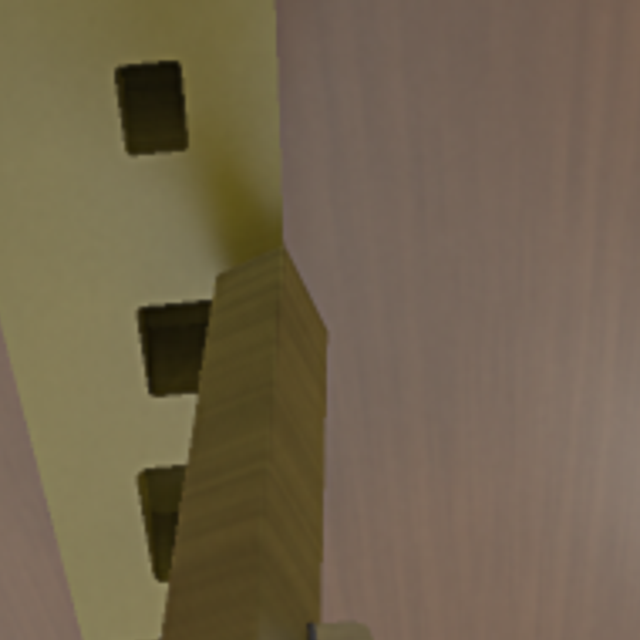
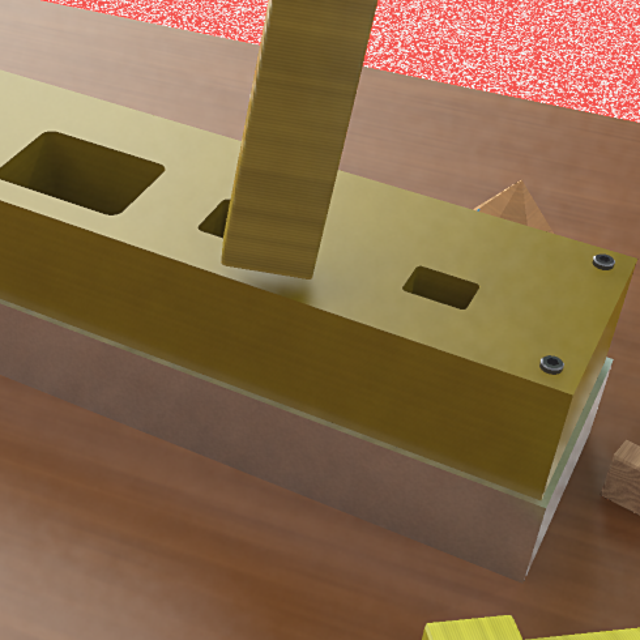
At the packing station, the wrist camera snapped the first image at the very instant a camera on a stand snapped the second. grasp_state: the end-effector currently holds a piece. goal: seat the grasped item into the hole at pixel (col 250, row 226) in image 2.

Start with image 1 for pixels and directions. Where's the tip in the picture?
(272, 306)

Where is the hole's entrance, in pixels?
(181, 350)

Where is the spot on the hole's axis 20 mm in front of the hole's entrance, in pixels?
(187, 423)

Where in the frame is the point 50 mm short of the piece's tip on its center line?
(255, 506)

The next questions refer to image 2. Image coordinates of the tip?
(267, 256)

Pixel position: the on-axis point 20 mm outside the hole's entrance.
(257, 140)

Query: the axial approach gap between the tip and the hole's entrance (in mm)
5.9 mm

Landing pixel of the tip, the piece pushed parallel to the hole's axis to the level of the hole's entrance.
(264, 281)

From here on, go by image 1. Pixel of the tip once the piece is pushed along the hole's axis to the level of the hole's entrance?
(269, 286)

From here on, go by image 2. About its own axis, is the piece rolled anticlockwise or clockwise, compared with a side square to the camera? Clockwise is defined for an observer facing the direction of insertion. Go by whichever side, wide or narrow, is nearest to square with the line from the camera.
Anticlockwise

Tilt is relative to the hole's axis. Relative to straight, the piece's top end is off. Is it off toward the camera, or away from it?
away

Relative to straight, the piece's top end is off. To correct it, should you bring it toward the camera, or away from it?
toward

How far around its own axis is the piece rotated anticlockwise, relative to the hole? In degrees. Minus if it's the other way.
23.3

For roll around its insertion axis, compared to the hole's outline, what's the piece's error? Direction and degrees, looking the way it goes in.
Counterclockwise 23.3°

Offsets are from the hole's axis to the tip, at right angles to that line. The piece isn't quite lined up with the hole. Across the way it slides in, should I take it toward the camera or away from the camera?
away

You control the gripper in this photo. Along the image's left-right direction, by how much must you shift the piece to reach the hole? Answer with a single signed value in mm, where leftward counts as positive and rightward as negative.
+3.8 mm

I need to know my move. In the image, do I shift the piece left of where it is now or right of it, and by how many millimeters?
Left of it, 3.8 mm

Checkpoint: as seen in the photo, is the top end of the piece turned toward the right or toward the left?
right

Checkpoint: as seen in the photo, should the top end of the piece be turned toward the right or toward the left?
left

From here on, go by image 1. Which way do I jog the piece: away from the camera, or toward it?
away

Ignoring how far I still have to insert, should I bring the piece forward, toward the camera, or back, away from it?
I should bring it back.
